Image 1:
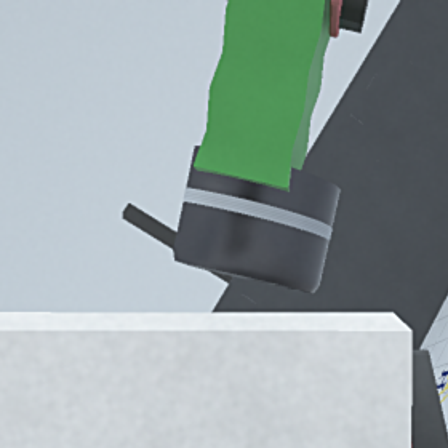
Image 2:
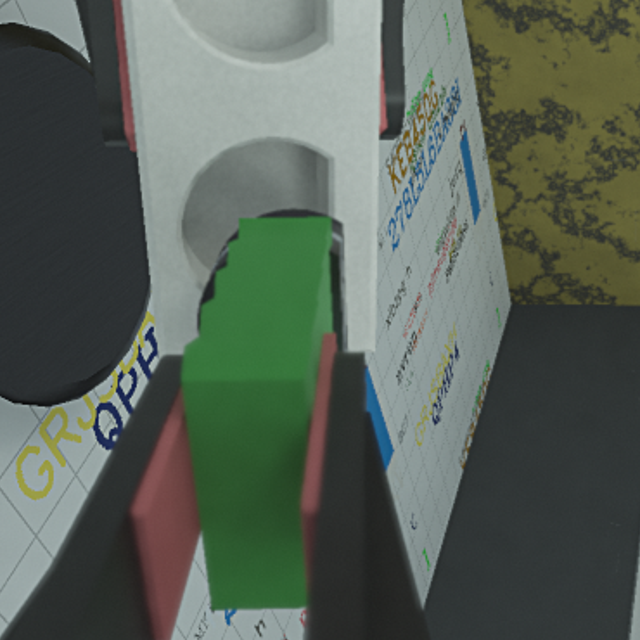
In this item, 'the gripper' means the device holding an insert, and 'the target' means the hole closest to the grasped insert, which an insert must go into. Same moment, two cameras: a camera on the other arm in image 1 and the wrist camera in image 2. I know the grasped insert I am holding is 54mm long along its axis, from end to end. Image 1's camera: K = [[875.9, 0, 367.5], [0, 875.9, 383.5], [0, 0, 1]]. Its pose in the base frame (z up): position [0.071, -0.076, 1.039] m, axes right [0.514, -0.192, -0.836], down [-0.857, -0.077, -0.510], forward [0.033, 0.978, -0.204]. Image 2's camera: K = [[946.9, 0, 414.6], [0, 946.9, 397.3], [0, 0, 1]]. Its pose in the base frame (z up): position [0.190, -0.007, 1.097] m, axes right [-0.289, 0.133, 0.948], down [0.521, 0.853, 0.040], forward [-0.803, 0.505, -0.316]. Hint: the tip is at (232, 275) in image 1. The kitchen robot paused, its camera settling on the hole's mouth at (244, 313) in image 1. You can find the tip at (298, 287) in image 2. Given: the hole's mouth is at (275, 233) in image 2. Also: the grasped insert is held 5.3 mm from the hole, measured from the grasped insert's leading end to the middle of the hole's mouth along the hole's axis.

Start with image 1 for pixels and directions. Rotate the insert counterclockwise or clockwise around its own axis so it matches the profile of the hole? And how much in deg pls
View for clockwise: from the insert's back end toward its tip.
clockwise, 2 degrees
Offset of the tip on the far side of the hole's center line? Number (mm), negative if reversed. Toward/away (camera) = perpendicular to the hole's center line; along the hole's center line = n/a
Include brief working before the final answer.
Image 1: tip at (232, 275), hole at (244, 313)
Image 2: tip at (298, 287), hole at (275, 233)
Let g be the gap along the axis, d the offset away from image 1's camera, and s the offset to the right in image 1
s ≈ -1.6 mm
In image 1 it looks 5.3 mm out along the axis: 1.0 g = 5.3
In image 2 it looks 8.2 mm out along the axis: 0.33 g + 0.93 d - 0.18 s = 8.2
Solving: g = 5.3 mm, d = 6.6 mm
=> +6.6
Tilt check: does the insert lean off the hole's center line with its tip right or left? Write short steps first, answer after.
Tip at (232, 275)
30 mm back along its center line: (278, 56)
If it were straight, that would be at (229, 50)
The difference has a component of 48.3 px right
At about 7.5 px/mm, that's 48.3 / 7.5 = 6.4 mm
Its back end leans asin(6.4 / 30) = 12° that way, so its tip points left
=> left
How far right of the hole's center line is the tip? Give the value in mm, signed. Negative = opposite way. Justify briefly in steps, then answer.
Tip at (232, 275), hole at (244, 313)
Gap along the axis ≈ 5.3 mm
Pushed straight in, it lands at (232, 313)
Its miss has a component of 12.3 px left
Scale that way ≈ 7.55 px/mm
Offset = 12.3 / 7.55 = 1.6 mm
=> -1.6
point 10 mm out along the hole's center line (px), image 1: (244, 236)
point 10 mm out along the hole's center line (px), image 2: (284, 257)
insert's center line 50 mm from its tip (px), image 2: (259, 479)
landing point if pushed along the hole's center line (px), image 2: (293, 274)
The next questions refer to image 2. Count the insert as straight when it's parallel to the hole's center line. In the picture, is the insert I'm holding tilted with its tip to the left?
No
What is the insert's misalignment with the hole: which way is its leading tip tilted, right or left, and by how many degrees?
Right, 12 degrees
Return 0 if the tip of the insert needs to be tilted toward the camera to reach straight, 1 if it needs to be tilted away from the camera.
0
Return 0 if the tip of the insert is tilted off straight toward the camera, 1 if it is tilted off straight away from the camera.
1
